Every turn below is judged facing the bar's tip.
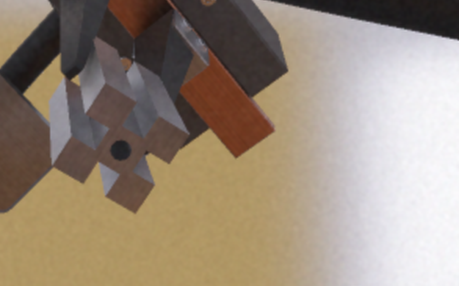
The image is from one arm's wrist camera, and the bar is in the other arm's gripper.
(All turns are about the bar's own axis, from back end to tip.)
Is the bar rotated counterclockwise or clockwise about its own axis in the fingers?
Counterclockwise
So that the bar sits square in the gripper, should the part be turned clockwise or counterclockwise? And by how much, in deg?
17 degrees clockwise
